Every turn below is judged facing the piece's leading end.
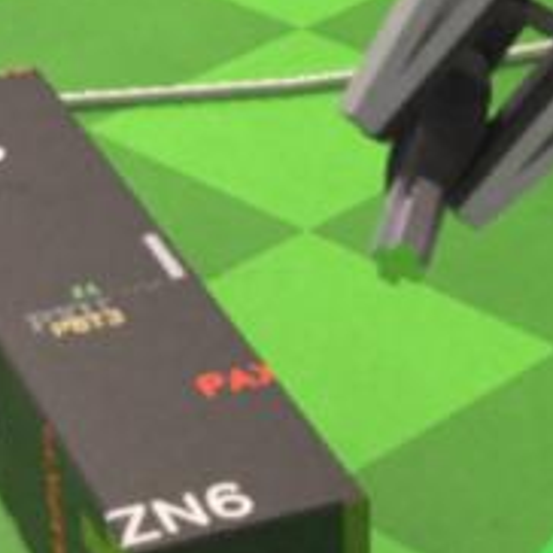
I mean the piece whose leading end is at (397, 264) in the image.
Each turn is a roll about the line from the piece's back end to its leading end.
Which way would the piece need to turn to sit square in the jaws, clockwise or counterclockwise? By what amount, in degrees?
Clockwise, 16°
